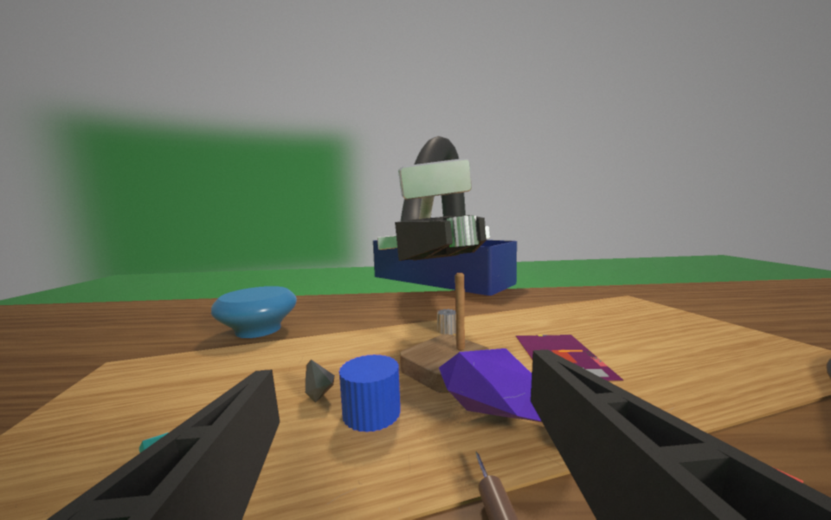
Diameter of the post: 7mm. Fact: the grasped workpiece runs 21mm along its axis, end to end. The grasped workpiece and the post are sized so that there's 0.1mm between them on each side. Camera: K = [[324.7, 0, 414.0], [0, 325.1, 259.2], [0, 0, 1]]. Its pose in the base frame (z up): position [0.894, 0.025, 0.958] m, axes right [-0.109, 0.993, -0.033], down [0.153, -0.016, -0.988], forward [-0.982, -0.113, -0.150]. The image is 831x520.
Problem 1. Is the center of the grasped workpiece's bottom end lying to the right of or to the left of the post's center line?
right
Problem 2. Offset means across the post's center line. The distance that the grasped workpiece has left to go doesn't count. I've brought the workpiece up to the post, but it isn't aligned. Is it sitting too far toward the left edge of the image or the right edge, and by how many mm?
The right edge, 4 mm
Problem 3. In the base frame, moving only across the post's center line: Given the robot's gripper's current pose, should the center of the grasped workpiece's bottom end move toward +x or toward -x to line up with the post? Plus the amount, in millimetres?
Unclear from this view: somewhere between 16 mm -x and 1 mm +x. A closer look or another angle would help.
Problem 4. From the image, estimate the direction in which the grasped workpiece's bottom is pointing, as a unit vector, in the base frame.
[0.10, 0.08, -0.99]
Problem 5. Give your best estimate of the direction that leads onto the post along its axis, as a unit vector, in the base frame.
[0.00, 0.00, -1.00]
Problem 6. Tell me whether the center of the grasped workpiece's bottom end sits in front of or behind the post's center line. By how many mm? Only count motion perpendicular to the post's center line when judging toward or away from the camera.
Can't tell exactly from this view: probably between 11 mm in front and 5 mm behind. A closer look or another angle would help.
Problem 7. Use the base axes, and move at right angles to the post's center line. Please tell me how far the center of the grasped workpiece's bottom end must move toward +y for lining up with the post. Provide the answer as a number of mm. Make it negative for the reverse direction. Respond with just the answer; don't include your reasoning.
-3
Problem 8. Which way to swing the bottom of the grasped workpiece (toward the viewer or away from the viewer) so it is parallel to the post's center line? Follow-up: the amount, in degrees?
6° away
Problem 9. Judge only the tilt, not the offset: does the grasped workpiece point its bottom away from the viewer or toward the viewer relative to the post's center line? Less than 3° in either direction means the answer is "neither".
toward
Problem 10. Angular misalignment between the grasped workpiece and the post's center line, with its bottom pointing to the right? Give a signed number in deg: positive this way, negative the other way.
5
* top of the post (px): [459, 273]
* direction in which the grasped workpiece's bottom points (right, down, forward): [0.11, 0.99, 0.04]
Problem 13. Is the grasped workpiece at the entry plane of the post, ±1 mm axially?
no
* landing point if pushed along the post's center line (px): [464, 274]
